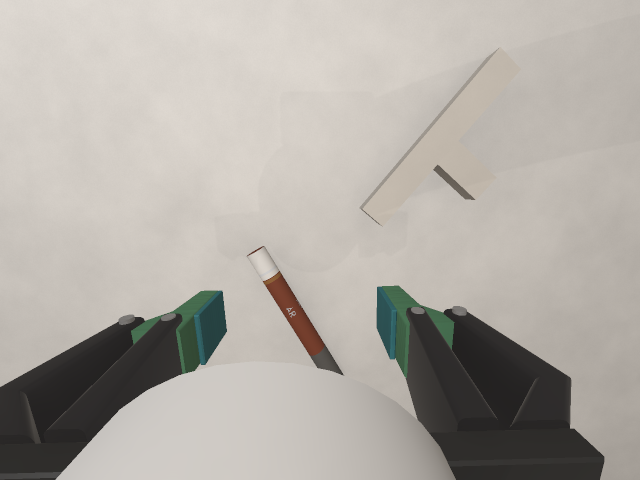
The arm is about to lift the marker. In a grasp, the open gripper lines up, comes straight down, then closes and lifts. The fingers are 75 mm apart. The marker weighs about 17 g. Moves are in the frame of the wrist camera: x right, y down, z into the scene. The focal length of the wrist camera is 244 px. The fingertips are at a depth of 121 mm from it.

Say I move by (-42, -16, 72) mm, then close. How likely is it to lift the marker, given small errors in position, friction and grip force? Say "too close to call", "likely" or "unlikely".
too close to call

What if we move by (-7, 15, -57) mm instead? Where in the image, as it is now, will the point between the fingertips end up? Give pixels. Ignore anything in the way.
(258, 429)

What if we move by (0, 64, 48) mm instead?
(306, 381)

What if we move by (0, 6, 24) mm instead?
(304, 307)
